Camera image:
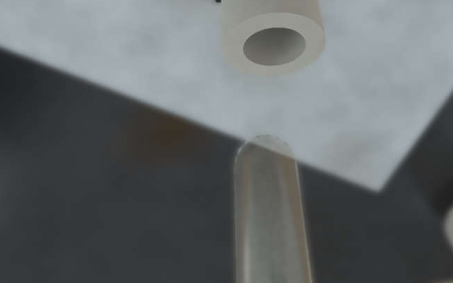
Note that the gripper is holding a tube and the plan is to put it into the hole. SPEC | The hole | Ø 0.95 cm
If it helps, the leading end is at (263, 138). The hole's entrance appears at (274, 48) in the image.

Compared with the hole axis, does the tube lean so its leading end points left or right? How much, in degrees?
0°
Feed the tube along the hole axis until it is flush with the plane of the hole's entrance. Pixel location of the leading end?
(258, 71)
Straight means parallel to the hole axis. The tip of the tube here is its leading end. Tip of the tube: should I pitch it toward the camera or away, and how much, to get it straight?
Toward, 4°
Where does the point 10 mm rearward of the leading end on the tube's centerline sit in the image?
(268, 207)
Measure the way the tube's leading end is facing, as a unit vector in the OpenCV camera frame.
[-0.09, -0.80, 0.60]
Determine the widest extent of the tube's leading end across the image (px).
27
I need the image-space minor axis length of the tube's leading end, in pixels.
13
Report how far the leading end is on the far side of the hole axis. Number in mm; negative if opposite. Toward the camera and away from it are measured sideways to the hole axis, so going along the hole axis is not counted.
6.0
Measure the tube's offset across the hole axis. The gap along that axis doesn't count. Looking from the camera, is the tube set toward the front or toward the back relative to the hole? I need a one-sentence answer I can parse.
It is set toward the back.
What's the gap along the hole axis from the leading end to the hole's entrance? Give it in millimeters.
11.8 mm
